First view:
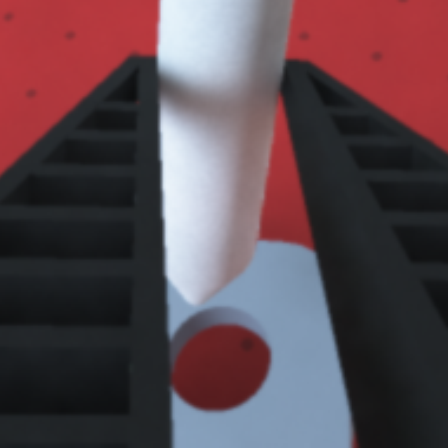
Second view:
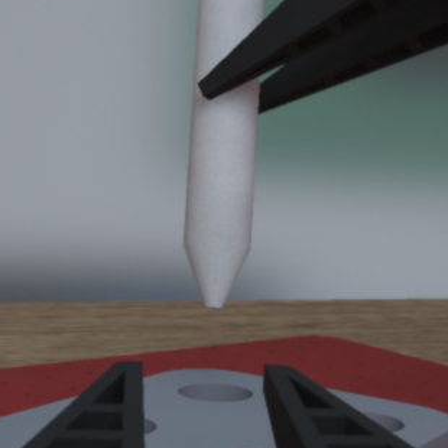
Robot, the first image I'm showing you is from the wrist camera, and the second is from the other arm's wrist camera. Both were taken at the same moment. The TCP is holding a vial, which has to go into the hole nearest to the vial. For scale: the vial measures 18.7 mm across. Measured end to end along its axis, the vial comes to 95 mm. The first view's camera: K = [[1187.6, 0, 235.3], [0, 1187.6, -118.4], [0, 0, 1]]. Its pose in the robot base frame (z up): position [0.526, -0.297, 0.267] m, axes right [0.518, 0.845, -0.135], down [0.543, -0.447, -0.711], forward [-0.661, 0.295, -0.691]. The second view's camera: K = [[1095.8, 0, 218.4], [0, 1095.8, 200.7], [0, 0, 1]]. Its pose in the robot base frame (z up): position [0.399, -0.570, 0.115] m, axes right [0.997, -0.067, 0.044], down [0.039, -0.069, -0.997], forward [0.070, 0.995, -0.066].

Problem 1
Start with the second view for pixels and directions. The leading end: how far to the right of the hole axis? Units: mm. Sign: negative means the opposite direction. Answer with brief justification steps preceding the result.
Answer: Leading end at (213, 307), hole at (215, 392)
Gap along the axis ≈ 23.4 mm
Pushed straight in, it lands at (209, 392)
Its miss has a component of 5.7 px left
Scale that way ≈ 3.63 px/mm
Offset = 5.7 / 3.63 = 1.6 mm
=> -1.6
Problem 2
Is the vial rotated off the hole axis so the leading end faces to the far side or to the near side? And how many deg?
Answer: near side, 13°
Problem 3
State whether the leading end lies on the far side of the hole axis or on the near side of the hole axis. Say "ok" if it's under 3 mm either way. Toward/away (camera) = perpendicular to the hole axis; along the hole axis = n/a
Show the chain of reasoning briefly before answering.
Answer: The second view: leading end at (213, 307), hole at (215, 392)
The first view: leading end at (196, 293), hole at (218, 357)
Let g be the gap along the axis, d the offset away from the second view's camera, and s the offset to the right in the second view
s ≈ -1.6 mm
In the second view it looks 22.8 mm out along the axis: 0.97 g + 0.24 d = 22.8
In the first view it looks 0.0 mm across the axis (right is positive): 0.99 d + 0.15 s = 0.0
Solving: g = 23.4 mm, d = 0.2 mm
=> ok
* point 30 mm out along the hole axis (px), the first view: (193, 283)
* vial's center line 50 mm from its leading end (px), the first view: (215, 113)
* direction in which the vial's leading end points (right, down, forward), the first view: [-0.08, 0.78, 0.62]
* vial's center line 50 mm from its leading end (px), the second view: (223, 130)
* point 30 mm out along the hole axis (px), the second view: (220, 284)
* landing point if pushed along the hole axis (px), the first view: (215, 349)
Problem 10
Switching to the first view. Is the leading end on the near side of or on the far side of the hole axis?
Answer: far side
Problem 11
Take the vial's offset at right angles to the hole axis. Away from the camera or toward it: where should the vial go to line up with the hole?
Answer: Toward it
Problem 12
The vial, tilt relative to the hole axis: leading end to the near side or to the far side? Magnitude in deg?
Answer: near side, 1°
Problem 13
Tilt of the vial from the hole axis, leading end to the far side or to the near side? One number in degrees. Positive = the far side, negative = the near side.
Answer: -1
